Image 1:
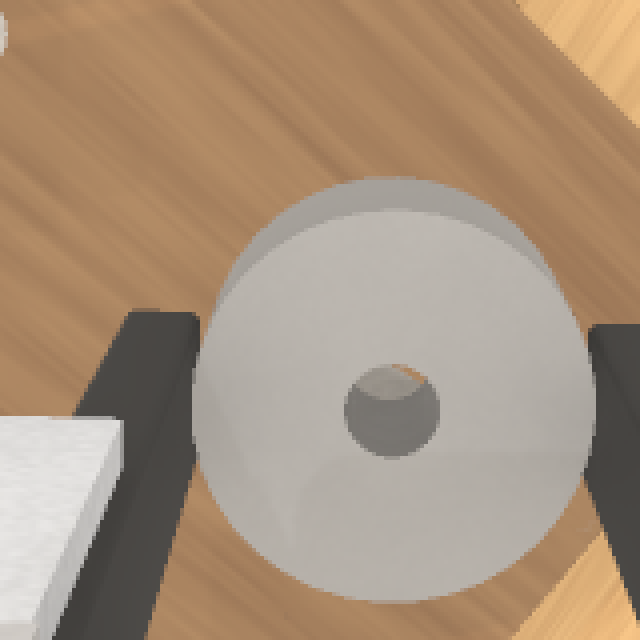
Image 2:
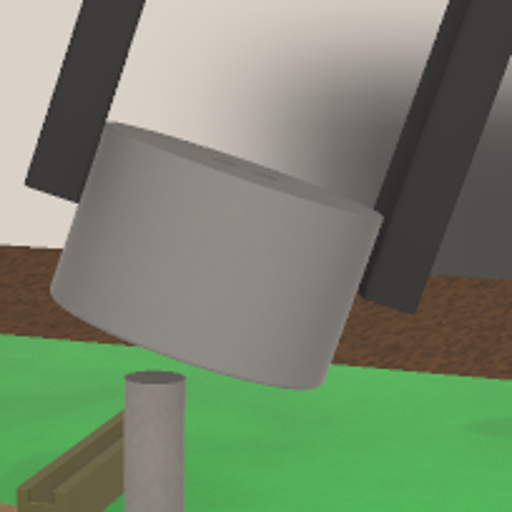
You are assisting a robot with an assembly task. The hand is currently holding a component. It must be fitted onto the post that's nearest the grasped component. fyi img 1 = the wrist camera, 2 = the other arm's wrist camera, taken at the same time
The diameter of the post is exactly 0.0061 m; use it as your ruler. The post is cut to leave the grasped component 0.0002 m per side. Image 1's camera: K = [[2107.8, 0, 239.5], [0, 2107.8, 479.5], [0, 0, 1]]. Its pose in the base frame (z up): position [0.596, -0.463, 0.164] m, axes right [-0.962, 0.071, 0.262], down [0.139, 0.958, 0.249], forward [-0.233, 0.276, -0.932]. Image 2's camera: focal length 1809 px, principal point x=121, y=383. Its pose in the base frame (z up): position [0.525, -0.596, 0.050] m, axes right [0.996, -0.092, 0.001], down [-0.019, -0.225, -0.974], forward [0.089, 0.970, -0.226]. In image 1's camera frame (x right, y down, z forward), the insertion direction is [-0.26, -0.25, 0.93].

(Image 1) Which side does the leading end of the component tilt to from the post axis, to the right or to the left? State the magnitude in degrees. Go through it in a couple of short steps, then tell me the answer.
Leading end at x=389, y=358
10 mm back along its center line: x=390, y=388
If it were straight, that would be at x=434, y=385
The difference has a component of 41.6 px to the left
At about 13.22 px/mm, that's 41.6 / 13.22 = 3.1 mm
Its tail end leans asin(3.1 / 10) = 18° that way, so its leading end points to the right
So: right, 18 degrees

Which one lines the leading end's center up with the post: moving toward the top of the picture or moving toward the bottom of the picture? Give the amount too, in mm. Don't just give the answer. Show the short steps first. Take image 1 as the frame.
Leading end at x=389, y=358, post at x=399, y=414
Gap along the axis ≈ 5.2 mm
Pushed straight on, it lands at x=367, y=345
Its miss has a component of 71.6 px toward the top of the picture
Scale that way ≈ 12.4 px/mm
Offset = 71.6 / 12.4 = 5.8 mm
So: down, 5.8 mm

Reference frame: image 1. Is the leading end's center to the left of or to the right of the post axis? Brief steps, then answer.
Leading end at x=389, y=358, post at x=399, y=414
Gap along the axis ≈ 5.2 mm
Pushed straight on, it lands at x=367, y=345
Its miss has a component of 33.1 px to the left
Scale that way ≈ 12.04 px/mm
Offset = 33.1 / 12.04 = 2.7 mm
So: left
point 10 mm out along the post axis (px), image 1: x=443, y=444
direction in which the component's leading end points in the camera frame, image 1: [0.06, -0.27, 0.96]
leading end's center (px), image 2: x=185, y=337
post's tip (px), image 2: x=154, y=377
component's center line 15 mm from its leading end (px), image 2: x=237, y=189
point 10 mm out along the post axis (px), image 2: x=155, y=278
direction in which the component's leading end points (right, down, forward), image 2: [-0.32, 0.93, 0.20]
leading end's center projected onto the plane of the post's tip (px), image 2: x=185, y=390

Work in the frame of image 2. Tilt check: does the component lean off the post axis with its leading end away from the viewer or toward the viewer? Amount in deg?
toward, 2 degrees

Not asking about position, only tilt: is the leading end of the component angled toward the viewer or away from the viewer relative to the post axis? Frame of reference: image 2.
toward

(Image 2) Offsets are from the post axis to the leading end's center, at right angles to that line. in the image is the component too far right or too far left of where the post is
too far right

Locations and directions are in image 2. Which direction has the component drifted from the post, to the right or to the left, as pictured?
It has drifted to the right.
